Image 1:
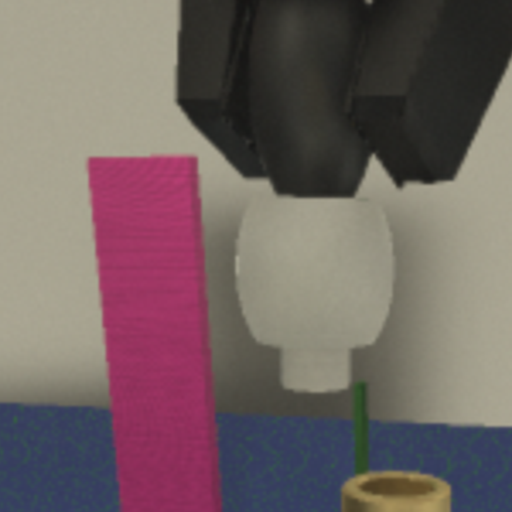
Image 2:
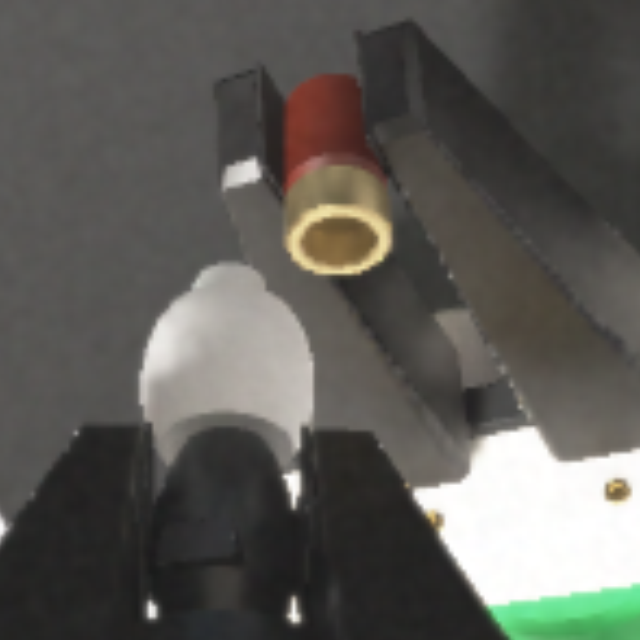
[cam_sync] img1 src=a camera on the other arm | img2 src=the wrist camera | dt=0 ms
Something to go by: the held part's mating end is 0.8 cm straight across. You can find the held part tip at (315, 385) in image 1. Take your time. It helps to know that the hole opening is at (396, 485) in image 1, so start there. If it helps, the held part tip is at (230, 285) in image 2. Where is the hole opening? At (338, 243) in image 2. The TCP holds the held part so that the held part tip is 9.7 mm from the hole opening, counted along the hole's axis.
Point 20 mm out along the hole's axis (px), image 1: (400, 307)
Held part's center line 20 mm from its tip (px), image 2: (226, 436)
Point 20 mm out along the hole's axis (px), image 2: (343, 382)
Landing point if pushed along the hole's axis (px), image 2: (231, 219)
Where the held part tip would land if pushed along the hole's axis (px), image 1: (315, 464)
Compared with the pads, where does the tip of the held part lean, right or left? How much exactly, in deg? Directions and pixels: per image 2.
0°
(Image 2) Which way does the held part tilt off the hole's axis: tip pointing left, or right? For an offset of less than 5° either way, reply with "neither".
neither
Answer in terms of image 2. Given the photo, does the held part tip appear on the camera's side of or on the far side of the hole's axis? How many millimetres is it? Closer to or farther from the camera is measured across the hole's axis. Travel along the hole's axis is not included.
4.3 mm to the camera's side
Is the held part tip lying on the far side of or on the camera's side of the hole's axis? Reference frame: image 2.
Camera's side
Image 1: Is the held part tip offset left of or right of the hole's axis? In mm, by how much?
9.6 mm left
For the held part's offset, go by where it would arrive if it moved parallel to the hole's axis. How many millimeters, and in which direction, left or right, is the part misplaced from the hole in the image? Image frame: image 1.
9.6 mm, left
